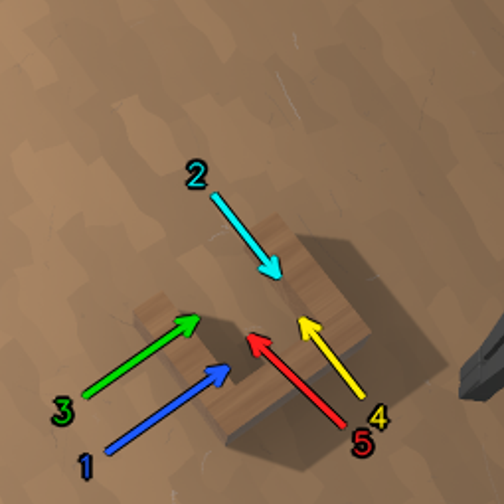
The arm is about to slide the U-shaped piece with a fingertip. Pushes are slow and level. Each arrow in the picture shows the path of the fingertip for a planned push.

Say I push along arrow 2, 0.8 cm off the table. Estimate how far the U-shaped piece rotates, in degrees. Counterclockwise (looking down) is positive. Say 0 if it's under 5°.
-18

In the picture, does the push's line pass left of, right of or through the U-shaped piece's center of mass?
Right of it

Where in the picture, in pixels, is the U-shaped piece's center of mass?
(259, 340)

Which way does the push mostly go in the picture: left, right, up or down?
down

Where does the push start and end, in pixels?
From (214, 195) to (277, 275)
